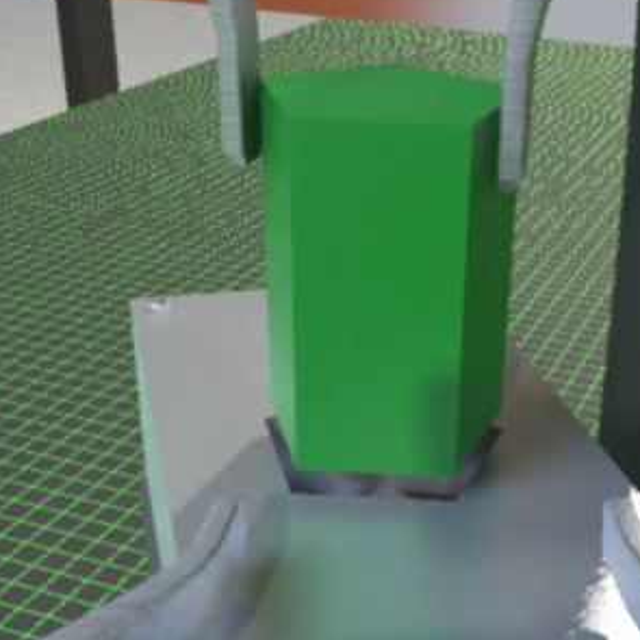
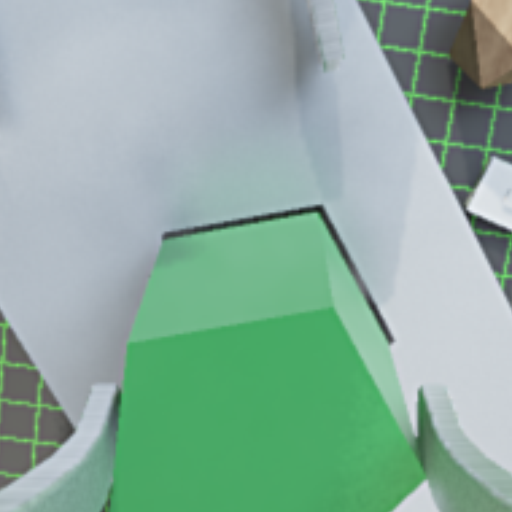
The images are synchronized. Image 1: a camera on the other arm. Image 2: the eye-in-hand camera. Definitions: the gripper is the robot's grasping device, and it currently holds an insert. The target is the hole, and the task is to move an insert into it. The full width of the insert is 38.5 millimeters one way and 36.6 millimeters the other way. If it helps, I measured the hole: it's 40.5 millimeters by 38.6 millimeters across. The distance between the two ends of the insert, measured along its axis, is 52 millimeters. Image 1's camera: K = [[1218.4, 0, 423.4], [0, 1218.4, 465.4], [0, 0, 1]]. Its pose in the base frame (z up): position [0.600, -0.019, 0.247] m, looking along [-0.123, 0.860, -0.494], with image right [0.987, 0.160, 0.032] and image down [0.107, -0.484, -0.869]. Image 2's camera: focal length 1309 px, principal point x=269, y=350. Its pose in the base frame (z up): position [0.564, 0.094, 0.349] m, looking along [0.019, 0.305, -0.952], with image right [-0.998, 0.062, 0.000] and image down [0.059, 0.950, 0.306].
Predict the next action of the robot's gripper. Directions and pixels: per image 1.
It's lined up and straight, so slide it straight in.

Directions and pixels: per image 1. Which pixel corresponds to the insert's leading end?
x=383, y=422

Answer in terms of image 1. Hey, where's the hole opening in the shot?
x=381, y=443

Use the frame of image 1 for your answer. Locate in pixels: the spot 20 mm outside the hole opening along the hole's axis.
x=383, y=330

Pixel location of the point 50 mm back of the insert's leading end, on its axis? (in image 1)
x=388, y=109

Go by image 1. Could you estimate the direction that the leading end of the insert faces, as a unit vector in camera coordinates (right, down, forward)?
[-0.03, 0.87, 0.50]

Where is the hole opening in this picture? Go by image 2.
x=262, y=323

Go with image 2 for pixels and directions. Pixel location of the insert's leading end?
x=259, y=328

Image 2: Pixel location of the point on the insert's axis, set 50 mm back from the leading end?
x=256, y=449

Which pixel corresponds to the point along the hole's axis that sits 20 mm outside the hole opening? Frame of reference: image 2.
x=261, y=363

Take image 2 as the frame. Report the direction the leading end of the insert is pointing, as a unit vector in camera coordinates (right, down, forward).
[0.00, -0.30, 0.95]

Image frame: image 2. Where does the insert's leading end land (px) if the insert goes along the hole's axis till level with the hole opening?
x=260, y=320

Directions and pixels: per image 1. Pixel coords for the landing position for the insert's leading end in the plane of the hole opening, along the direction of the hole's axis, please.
x=382, y=444
